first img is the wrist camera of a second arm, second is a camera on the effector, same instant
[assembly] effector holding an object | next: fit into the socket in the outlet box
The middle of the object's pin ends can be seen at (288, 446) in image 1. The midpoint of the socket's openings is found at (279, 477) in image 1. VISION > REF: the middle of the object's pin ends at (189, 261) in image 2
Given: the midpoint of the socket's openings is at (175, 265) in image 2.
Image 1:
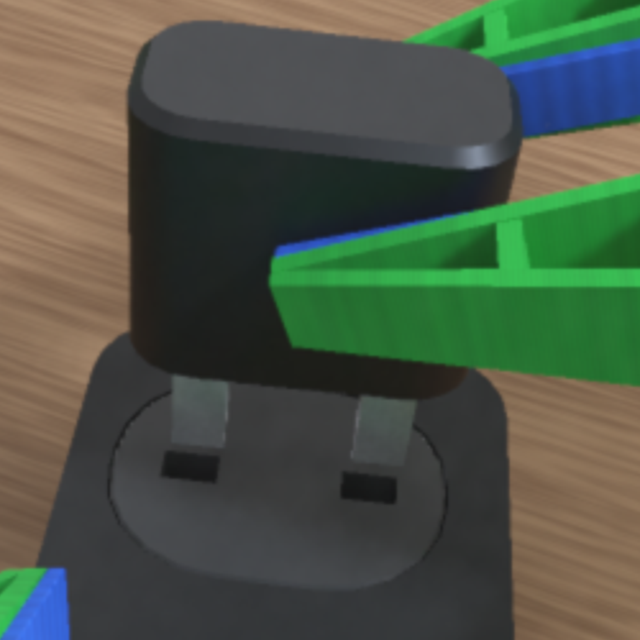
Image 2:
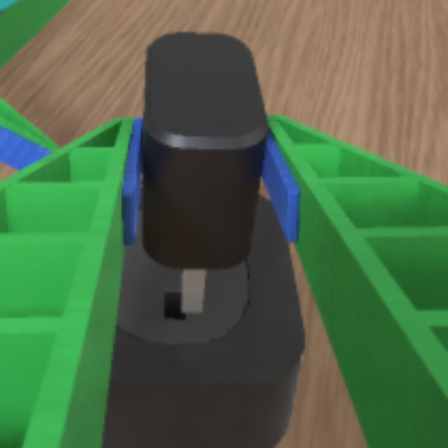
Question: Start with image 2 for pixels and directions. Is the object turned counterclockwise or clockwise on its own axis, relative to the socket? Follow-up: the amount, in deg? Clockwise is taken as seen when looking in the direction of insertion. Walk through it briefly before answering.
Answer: Across its tip, its midline runs from (181, 261) to (198, 261)
Matched to the socket, that would run from (181, 260) to (198, 261)
So it's rolled about 2° counterclockwise
Final answer: 2° counterclockwise
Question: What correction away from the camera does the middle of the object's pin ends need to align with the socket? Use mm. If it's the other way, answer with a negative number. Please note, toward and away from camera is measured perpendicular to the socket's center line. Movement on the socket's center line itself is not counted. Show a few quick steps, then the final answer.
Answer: Image 2: tip at (189, 261), socket at (175, 265)
Image 1: tip at (288, 446), socket at (279, 477)
Let g be the gap along the axis, d the offset away from image 2's camera, and s the offset to the right in image 2
s ≈ 3.3 mm
In image 2 it looks 1.0 mm out along the axis: 0.66 g + 0.75 d - 0.01 s = 1.0
In image 1 it looks 0.7 mm across the axis (right is positive): -1.0 d + 0.04 s = 0.7
Solving: g = 2.2 mm, d = -0.6 mm
Final answer: 0.6
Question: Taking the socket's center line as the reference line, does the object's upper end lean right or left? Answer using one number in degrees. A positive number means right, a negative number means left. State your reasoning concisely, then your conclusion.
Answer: Tip at (189, 261)
30 mm back along its center line: (197, 158)
If it were straight, that would be at (193, 158)
The difference has a component of 3.7 px right
At about 4.97 px/mm, that's 3.7 / 4.97 = 0.7 mm
Its upper end leans asin(0.7 / 30) = 1° that way, so its tip points left
Final answer: 1
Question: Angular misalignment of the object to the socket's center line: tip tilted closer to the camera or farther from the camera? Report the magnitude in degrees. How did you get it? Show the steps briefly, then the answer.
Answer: Tip at (189, 261)
30 mm back along its center line: (197, 158)
If it were straight, that would be at (193, 158)
The difference has a component of 0.1 px closer to the camera
At about 3.21 px/mm, that's 0.1 / 3.21 = 0.0 mm
Its upper end leans asin(0.0 / 30) = 0° that way
Final answer: 0°
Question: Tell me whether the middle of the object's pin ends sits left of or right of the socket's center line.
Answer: right
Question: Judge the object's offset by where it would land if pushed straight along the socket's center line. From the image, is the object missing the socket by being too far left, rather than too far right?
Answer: No
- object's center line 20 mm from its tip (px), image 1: (302, 319)
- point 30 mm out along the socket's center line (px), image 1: (299, 285)
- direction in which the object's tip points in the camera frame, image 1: [-0.09, 0.69, 0.72]
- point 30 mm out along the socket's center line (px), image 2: (177, 165)
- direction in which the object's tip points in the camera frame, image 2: [-0.03, 0.84, 0.54]
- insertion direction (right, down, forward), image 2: [-0.01, 0.84, 0.54]
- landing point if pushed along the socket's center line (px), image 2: (189, 268)
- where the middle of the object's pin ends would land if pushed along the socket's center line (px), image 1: (287, 458)
